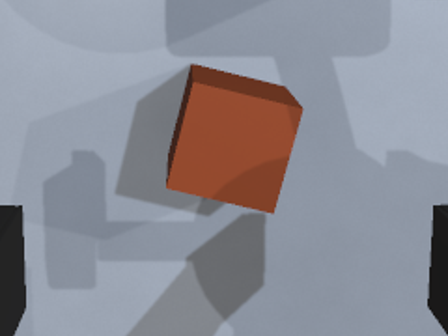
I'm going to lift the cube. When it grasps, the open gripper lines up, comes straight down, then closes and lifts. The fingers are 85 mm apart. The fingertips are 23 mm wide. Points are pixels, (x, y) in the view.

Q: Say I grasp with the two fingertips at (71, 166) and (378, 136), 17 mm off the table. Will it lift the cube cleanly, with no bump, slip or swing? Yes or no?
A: Yes
